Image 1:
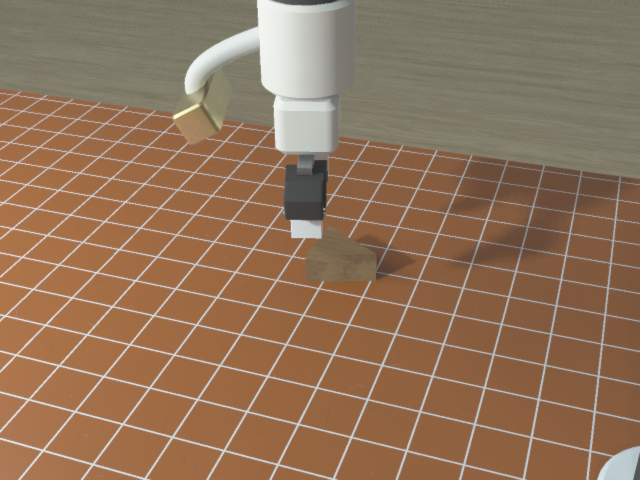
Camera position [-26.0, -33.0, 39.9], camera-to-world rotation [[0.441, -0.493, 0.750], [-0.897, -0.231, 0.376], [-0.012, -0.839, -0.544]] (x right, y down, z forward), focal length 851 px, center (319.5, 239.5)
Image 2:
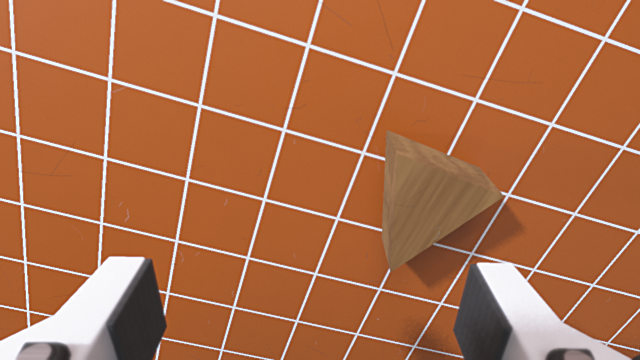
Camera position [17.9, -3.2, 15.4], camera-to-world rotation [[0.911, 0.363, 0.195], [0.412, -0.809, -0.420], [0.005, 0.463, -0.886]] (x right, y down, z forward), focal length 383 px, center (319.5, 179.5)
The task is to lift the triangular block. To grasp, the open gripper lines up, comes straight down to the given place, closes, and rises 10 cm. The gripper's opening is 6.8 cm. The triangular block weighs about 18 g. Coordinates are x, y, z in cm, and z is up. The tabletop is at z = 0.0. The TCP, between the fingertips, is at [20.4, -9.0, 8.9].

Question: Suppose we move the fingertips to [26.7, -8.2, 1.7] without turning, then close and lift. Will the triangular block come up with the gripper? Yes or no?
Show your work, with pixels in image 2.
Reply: Open fingertips: [379, 200] and [540, 203]
Their height above the table: 1.7 cm
Way in: clear.
The fingers overlap it by 0.9 cm from their tips.
Width at the pads: 4.2 cm
Once gripped, the pads press on it head-on.
Weight: about 18 g
Center of mass: [422, 194], 0.5 cm horizontally from the middle of where it's gripped
The pads can hold that.
Answer: Yes
